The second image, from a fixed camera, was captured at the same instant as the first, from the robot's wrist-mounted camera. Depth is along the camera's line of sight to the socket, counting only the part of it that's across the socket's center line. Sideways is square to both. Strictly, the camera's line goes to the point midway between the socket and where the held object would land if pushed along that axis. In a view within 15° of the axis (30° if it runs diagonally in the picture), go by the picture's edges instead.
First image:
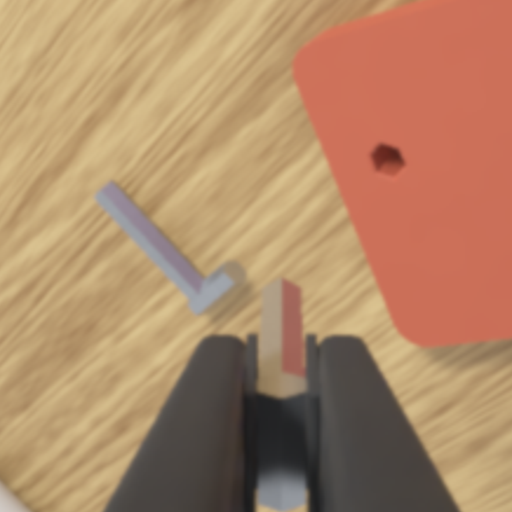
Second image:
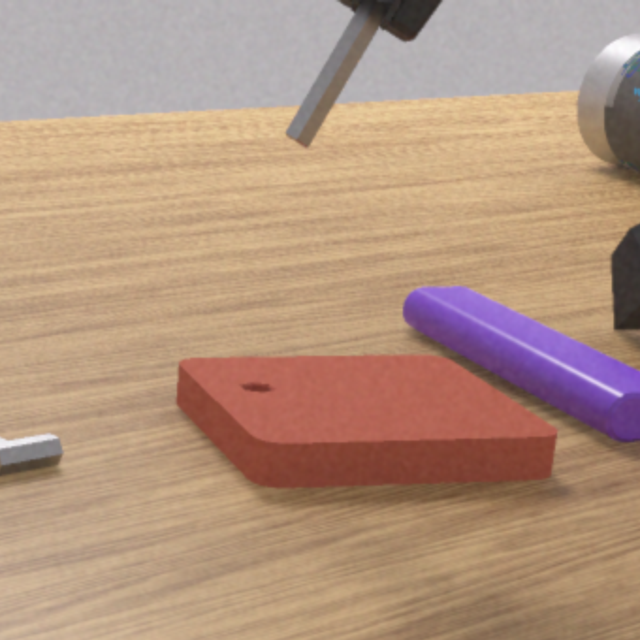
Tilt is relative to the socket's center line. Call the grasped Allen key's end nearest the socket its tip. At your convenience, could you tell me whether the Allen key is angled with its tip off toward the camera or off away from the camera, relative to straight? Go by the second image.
Toward

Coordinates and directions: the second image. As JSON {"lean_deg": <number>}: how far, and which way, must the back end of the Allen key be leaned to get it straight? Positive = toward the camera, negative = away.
{"lean_deg": 9.5}

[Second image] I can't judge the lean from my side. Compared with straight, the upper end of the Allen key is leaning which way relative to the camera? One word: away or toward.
away

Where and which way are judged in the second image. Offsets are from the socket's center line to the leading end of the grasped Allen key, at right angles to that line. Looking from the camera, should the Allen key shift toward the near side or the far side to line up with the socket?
Near side

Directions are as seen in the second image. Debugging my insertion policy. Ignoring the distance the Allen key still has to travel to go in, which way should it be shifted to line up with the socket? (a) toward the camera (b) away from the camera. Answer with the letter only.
a

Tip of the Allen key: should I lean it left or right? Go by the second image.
Right.

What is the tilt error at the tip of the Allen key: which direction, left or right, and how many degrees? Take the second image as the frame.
Left, 26.7°

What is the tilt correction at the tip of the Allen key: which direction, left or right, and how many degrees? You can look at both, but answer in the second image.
Right, 26.7°

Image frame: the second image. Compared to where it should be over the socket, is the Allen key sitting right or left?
right

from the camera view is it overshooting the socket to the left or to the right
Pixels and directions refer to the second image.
to the right
